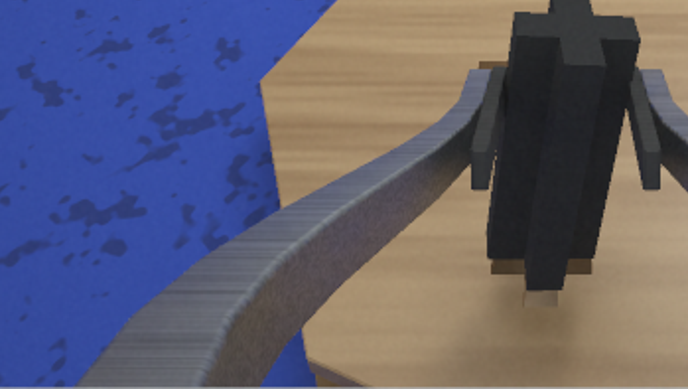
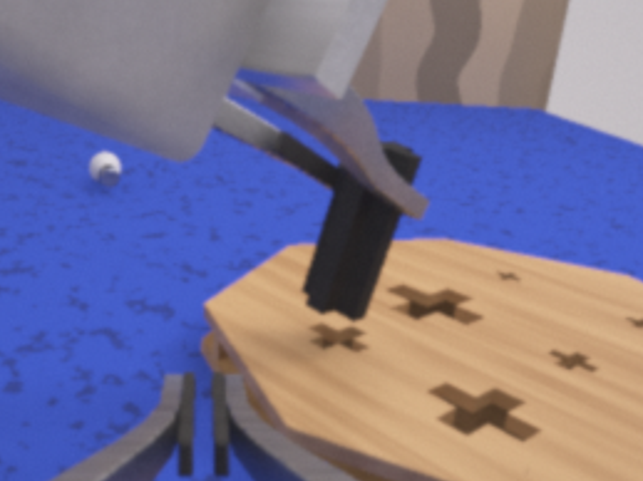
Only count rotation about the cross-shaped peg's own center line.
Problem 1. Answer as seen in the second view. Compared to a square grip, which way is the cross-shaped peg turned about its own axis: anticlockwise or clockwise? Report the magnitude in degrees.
anticlockwise, 7 degrees
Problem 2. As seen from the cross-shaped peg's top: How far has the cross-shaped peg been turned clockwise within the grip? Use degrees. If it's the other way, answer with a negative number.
-7
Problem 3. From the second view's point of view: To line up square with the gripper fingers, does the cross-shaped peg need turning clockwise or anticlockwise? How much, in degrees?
clockwise, 7 degrees
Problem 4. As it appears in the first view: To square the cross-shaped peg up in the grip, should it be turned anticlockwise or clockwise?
clockwise
